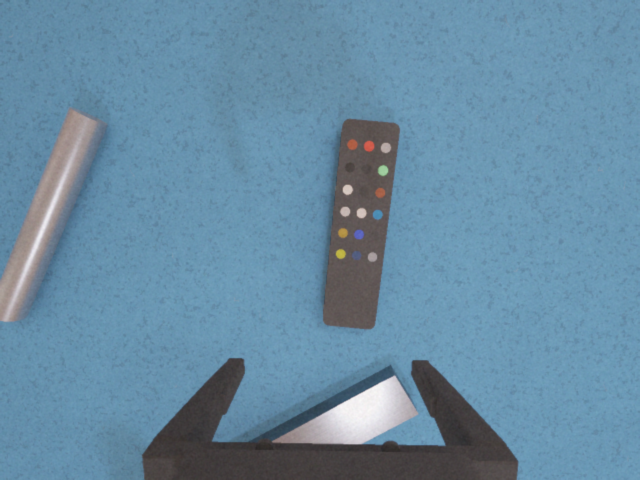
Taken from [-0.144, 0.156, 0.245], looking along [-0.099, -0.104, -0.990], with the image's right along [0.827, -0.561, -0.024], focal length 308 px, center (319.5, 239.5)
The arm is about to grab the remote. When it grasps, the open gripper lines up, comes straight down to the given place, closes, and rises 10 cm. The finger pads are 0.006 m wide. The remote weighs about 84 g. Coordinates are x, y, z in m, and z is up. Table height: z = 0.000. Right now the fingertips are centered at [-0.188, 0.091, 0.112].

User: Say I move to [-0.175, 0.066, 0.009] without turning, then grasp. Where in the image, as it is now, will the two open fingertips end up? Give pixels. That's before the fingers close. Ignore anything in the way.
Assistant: [309, 311] and [406, 312]

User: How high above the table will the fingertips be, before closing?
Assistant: 0.009 m

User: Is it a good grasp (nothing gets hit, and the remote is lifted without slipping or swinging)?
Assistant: Yes.
